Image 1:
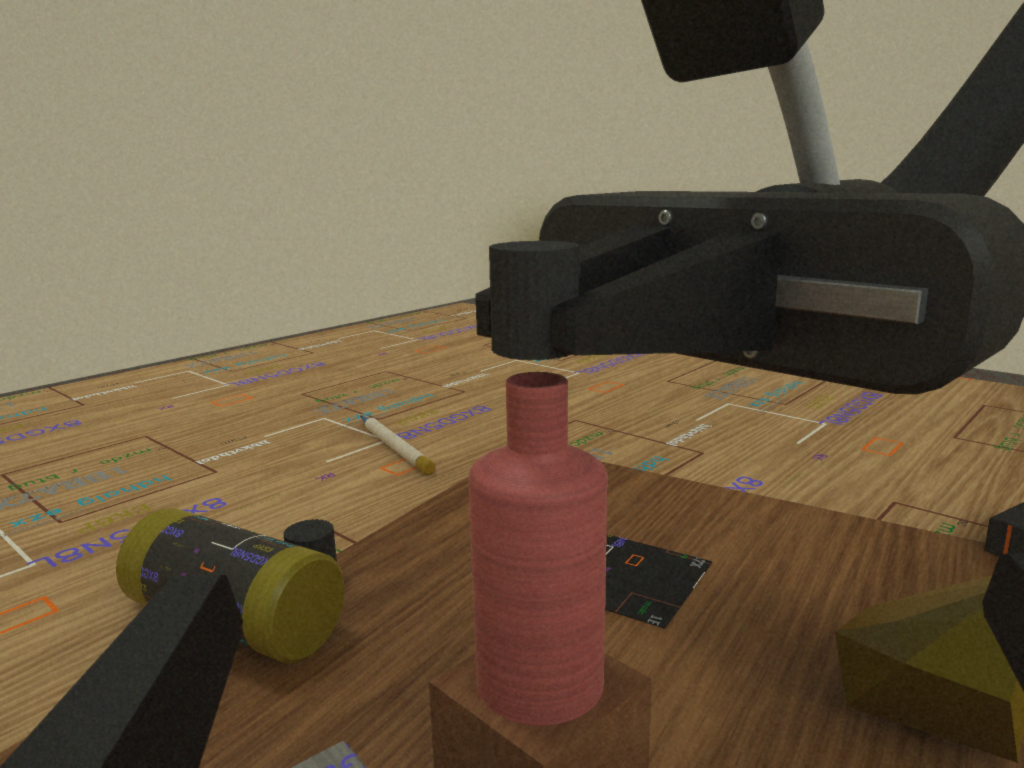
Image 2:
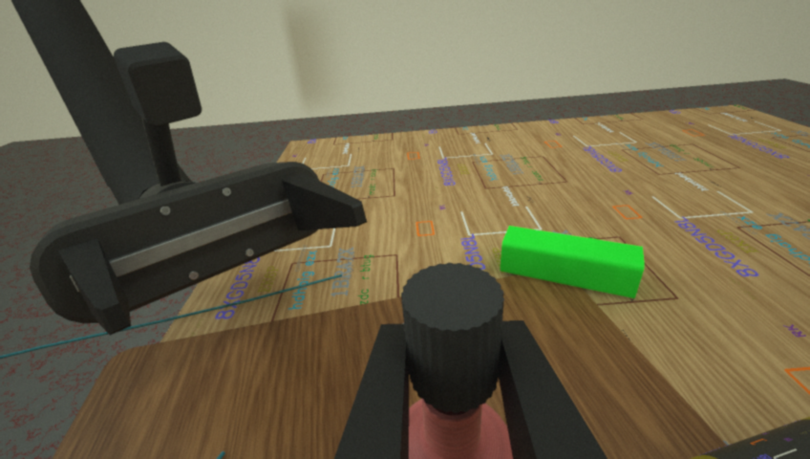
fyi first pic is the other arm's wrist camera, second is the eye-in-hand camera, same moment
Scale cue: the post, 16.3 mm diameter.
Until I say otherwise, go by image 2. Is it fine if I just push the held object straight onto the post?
Yes. It's lined up and straight, so guide it straight on.
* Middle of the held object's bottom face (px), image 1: [535, 349]
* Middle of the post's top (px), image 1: [536, 379]
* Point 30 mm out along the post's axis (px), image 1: [535, 264]
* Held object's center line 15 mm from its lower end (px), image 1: [534, 291]
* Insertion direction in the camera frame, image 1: [0.02, 0.96, 0.28]
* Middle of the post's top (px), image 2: [451, 392]
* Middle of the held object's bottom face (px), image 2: [453, 372]
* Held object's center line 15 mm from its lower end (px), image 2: [452, 330]
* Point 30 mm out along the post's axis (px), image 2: [450, 309]
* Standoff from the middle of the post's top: 0.8 cm
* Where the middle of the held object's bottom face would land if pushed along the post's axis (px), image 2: [453, 392]
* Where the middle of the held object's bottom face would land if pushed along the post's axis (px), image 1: [535, 379]
